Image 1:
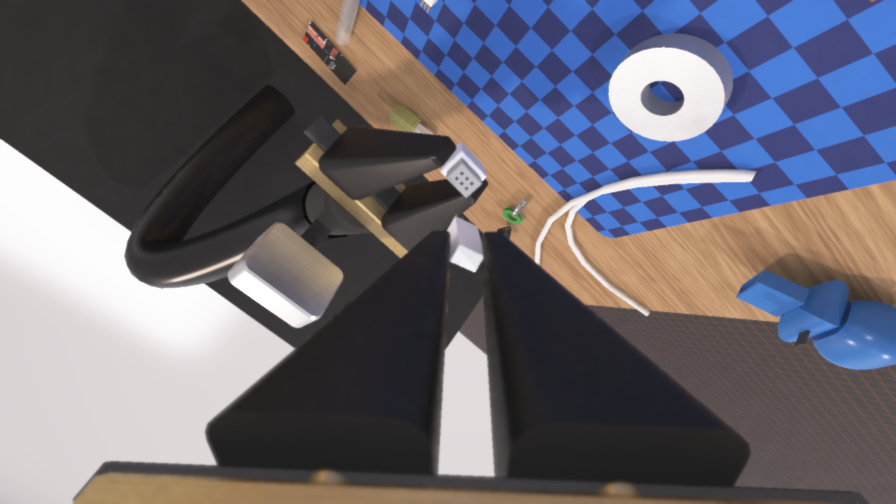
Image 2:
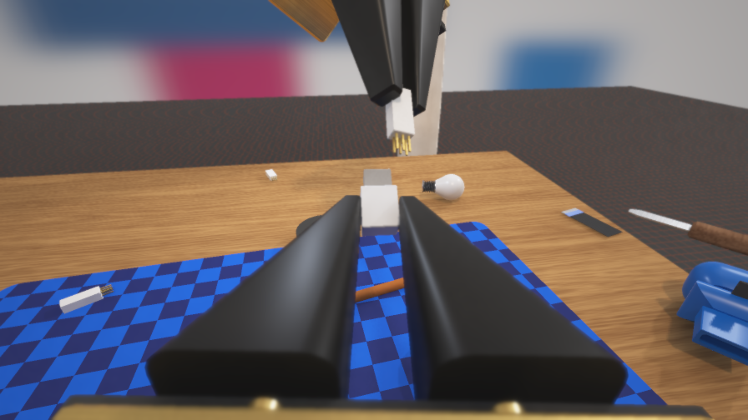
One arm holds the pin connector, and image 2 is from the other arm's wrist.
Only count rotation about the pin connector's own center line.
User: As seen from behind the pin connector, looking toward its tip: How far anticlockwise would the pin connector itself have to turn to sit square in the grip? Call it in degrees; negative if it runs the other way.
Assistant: 27
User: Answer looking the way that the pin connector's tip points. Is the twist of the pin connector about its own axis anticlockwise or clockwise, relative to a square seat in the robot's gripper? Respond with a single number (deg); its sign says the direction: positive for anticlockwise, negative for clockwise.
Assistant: -27
